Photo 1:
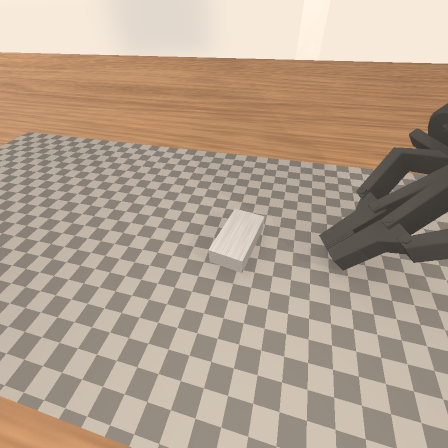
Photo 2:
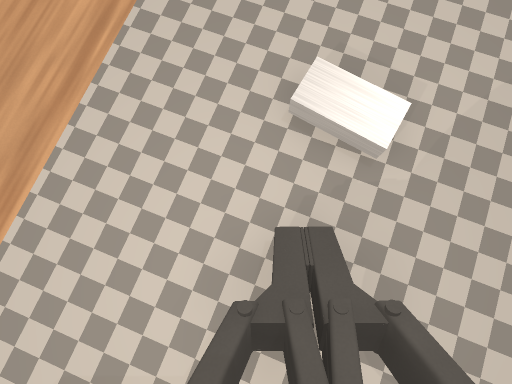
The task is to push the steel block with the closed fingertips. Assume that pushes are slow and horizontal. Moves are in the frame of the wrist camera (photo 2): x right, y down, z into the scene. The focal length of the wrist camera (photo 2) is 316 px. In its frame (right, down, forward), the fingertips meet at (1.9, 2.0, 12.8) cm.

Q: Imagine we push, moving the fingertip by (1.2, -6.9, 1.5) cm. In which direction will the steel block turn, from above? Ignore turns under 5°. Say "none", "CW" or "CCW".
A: CW

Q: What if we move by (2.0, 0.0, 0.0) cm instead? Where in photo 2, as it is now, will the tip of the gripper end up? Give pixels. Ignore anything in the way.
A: (352, 241)

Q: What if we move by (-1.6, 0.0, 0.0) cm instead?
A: (261, 241)
